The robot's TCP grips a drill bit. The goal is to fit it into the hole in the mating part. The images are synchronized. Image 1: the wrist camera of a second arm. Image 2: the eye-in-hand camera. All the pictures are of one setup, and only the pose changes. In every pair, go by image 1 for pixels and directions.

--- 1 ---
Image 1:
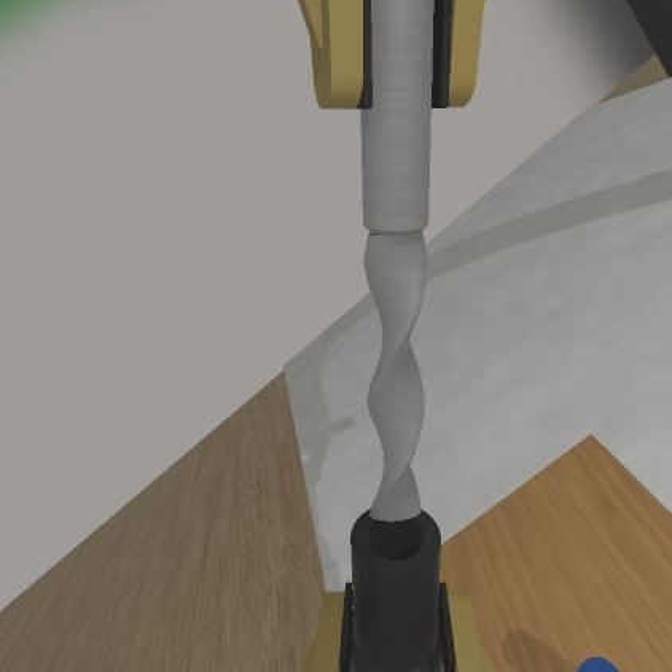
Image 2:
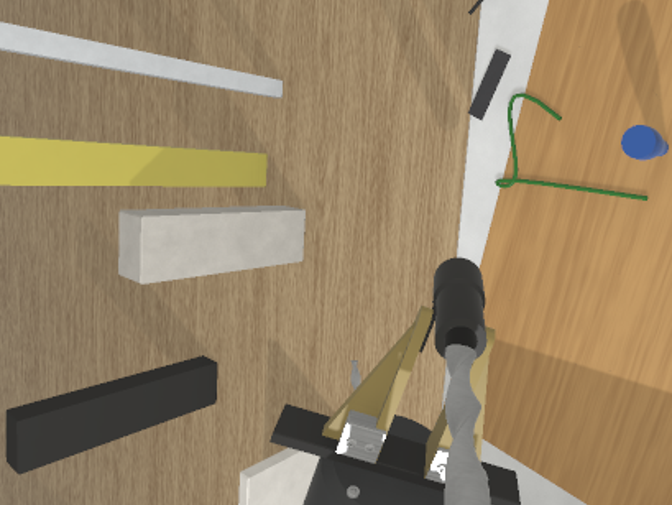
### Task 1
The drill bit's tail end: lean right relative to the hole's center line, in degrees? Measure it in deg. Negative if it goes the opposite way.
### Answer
0
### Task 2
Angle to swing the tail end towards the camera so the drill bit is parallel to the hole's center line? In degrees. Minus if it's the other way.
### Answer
0
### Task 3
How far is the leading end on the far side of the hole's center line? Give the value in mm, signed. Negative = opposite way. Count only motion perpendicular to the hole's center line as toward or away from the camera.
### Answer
0
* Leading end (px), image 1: [395, 511]
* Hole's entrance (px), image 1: [395, 535]
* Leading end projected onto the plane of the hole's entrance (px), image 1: [395, 535]

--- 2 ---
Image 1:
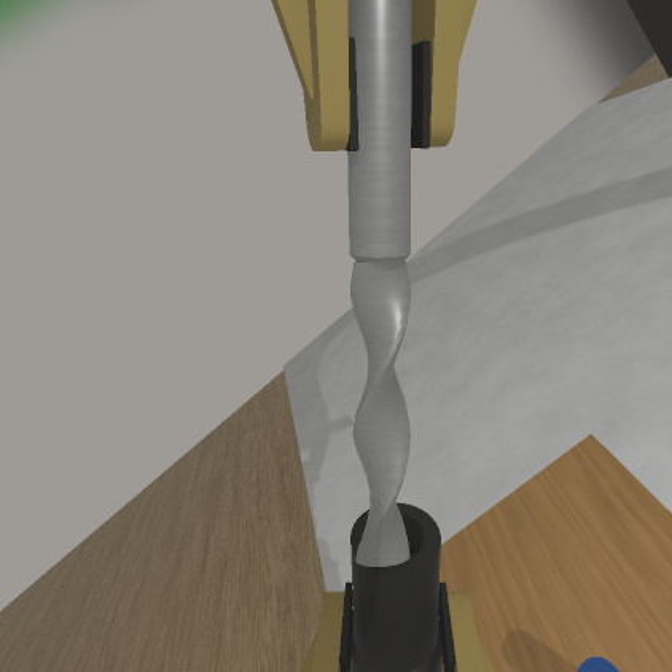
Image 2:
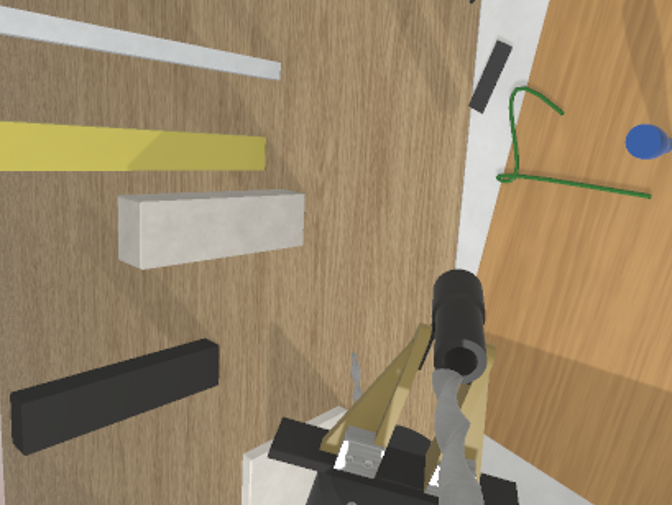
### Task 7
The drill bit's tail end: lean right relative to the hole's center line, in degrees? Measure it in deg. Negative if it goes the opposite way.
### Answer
0
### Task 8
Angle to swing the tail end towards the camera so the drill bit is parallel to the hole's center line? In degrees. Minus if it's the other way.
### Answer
10
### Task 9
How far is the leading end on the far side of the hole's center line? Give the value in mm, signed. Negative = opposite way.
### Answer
-7
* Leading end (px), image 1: [382, 558]
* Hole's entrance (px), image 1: [395, 535]
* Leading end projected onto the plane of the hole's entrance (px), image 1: [382, 561]

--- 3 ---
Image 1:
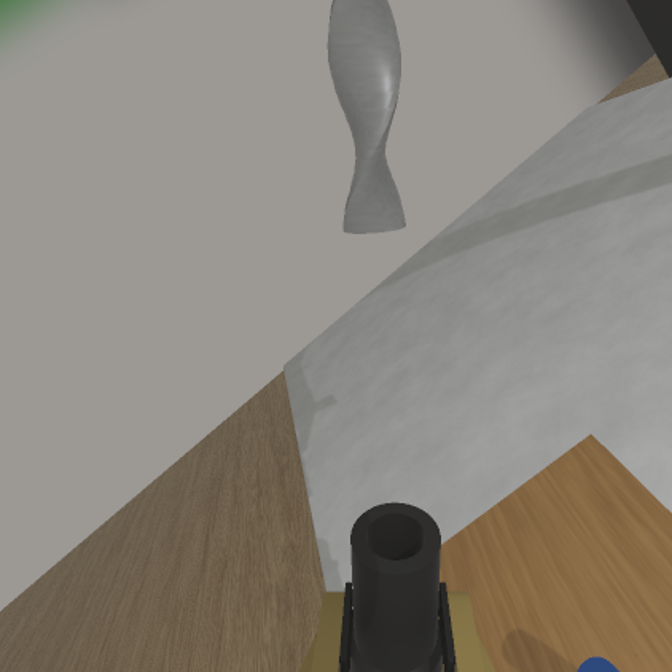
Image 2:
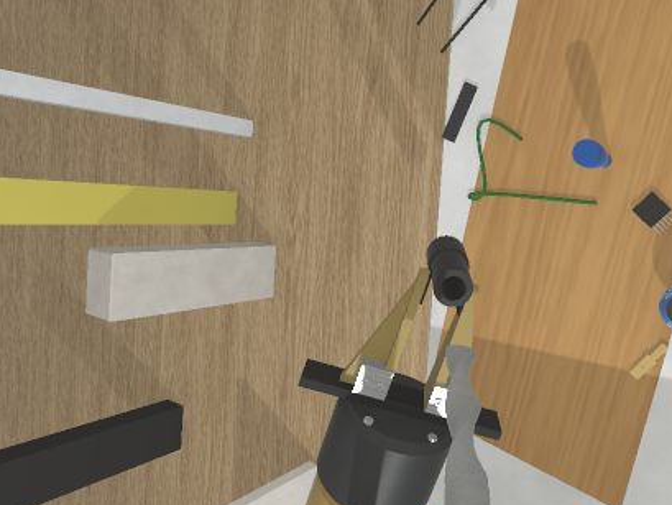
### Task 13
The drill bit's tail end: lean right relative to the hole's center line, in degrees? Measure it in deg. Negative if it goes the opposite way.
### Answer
-2
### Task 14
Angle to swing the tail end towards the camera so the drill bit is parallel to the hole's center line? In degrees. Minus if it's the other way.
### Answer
-6
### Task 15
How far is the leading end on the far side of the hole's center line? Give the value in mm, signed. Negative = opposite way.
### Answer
2
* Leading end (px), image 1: [374, 228]
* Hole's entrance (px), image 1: [395, 535]
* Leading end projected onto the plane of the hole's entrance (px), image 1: [378, 527]

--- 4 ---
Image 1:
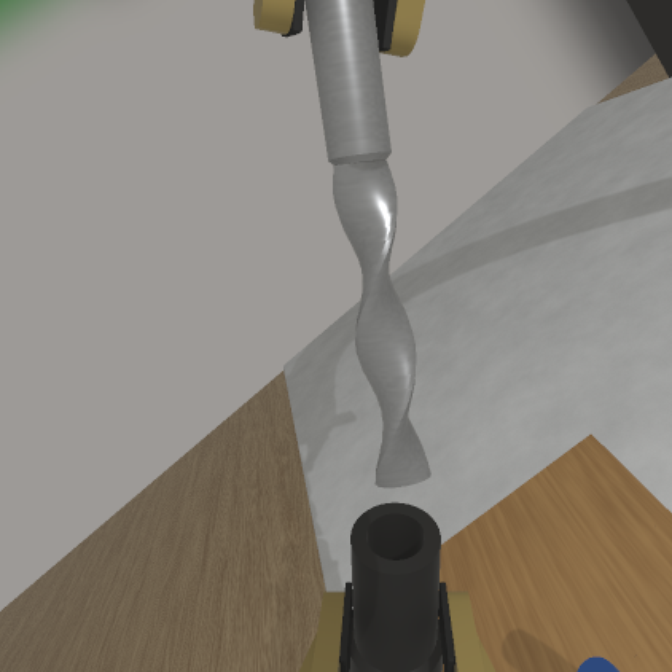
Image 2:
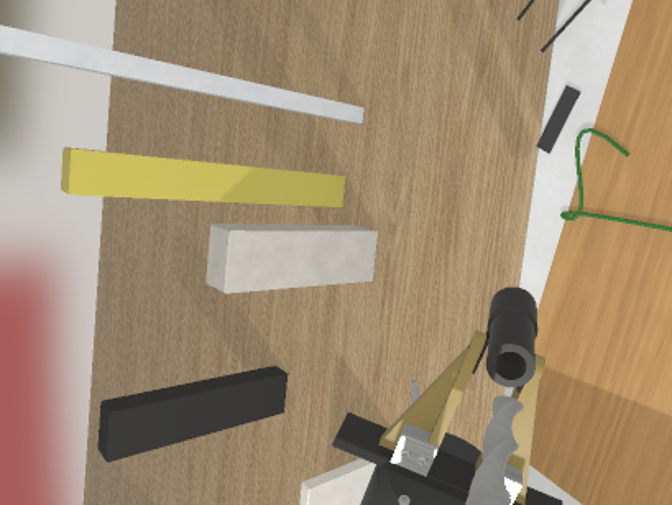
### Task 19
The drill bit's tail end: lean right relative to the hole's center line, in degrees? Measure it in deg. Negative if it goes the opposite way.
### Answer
-7
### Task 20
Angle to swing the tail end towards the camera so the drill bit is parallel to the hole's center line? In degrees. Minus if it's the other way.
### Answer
9
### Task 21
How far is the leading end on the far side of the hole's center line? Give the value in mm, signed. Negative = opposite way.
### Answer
-4
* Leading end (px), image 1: [403, 479]
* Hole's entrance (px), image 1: [395, 535]
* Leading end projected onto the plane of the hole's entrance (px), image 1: [402, 550]

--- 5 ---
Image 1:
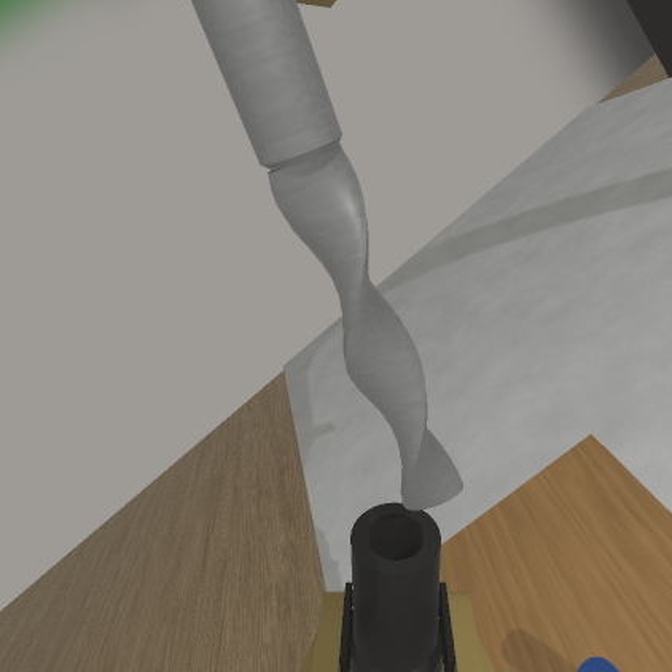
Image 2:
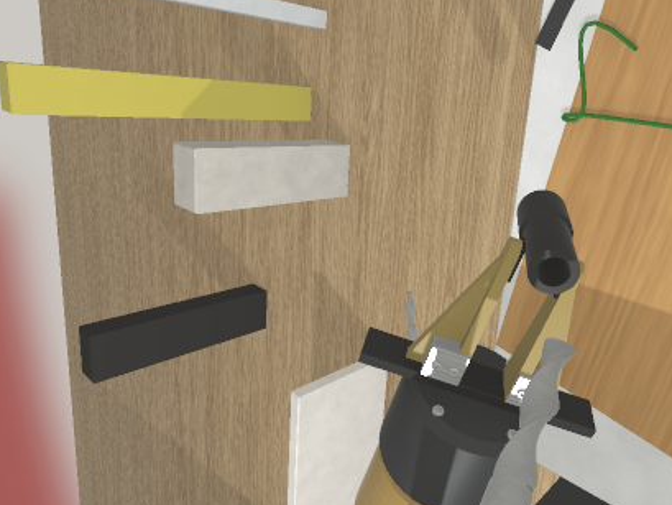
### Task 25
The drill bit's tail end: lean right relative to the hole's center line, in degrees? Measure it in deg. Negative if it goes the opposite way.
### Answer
-17
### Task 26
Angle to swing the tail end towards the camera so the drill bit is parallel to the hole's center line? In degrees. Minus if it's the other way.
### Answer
-6
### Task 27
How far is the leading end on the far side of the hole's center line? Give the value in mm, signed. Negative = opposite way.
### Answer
-13
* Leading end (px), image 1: [433, 495]
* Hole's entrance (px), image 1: [395, 535]
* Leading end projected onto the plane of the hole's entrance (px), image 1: [430, 593]

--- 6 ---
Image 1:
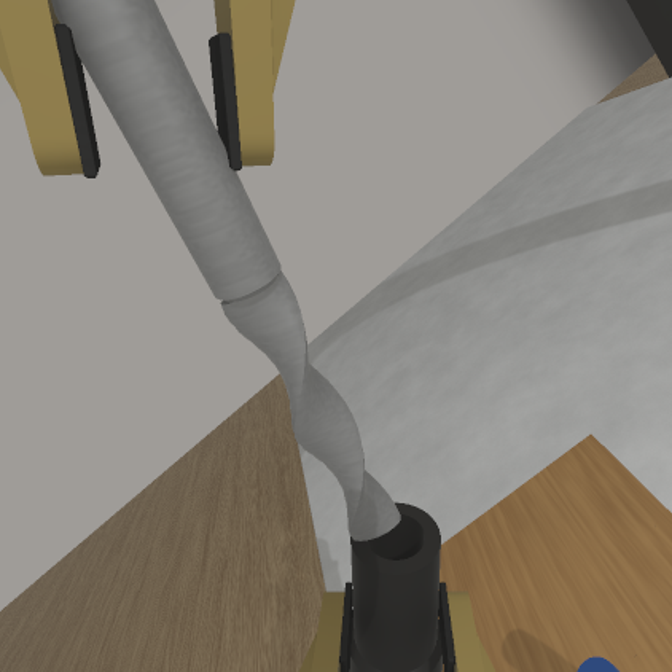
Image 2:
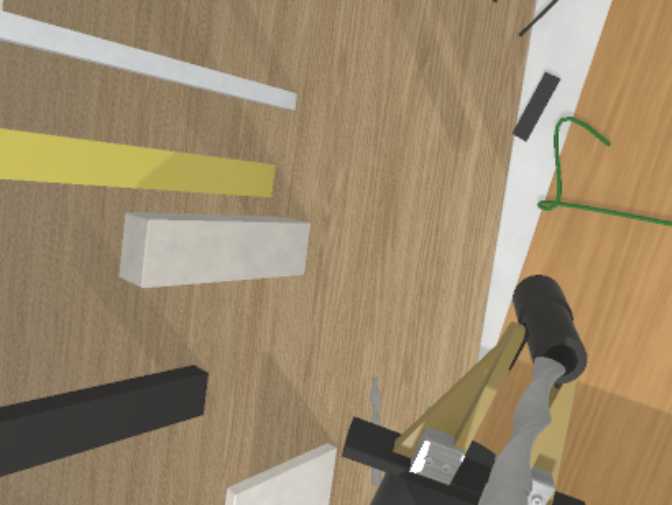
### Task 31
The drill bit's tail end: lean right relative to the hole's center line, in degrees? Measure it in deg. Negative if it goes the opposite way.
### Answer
-18
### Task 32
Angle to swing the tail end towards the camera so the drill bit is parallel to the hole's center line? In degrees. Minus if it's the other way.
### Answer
-9
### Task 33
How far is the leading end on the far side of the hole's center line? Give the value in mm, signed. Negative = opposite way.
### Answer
-1
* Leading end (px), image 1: [376, 526]
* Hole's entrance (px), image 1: [395, 535]
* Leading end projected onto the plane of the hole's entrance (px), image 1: [376, 540]
